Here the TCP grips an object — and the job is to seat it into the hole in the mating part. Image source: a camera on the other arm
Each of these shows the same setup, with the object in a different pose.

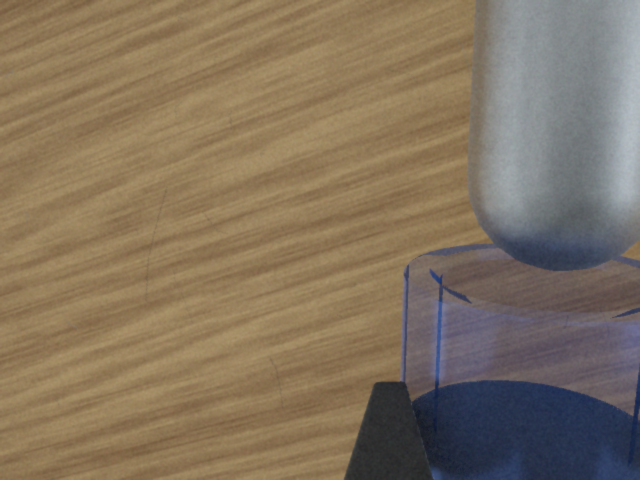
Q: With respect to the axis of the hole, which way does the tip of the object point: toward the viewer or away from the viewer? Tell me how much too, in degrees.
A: 0°

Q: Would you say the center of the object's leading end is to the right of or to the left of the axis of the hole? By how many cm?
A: 0.17 cm right

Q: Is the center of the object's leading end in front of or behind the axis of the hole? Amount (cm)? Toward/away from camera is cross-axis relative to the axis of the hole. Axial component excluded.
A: 0.47 cm in front
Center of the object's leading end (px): (555,266)
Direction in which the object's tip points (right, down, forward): [0.00, 0.97, 0.23]

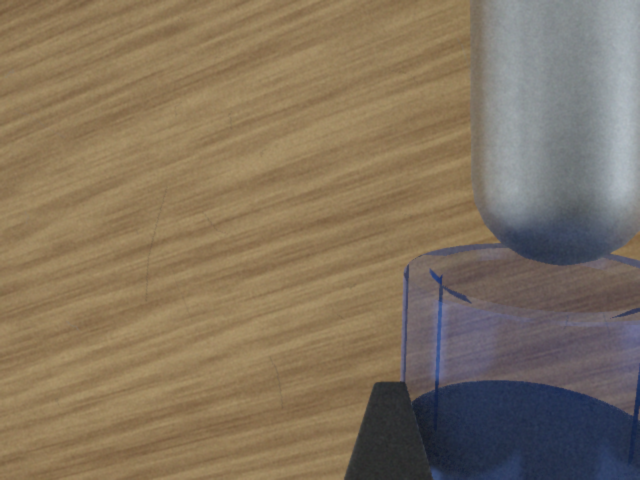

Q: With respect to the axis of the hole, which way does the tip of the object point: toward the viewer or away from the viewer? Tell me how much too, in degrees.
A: 0°

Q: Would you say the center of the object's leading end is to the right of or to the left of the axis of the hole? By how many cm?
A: 0.24 cm right
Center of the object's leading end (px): (560,261)
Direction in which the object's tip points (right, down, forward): [0.05, 0.98, 0.21]

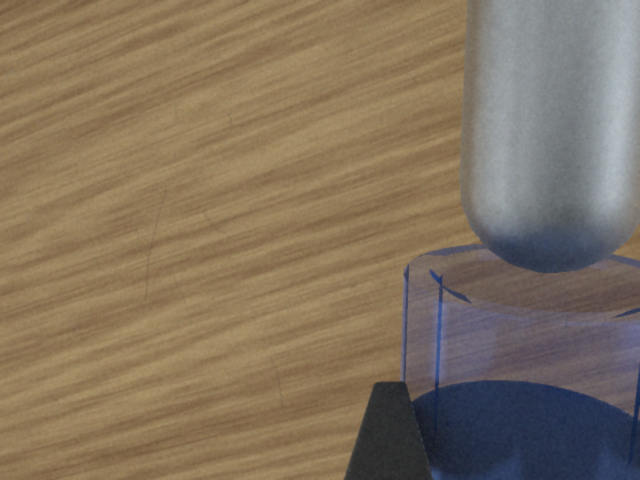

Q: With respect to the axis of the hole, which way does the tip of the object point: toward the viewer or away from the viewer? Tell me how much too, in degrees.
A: 0°

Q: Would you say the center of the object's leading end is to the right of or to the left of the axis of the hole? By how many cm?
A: 0.03 cm right

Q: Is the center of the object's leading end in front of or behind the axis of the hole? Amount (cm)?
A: 0.20 cm in front
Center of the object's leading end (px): (544,268)
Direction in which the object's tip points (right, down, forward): [0.00, 0.97, 0.23]
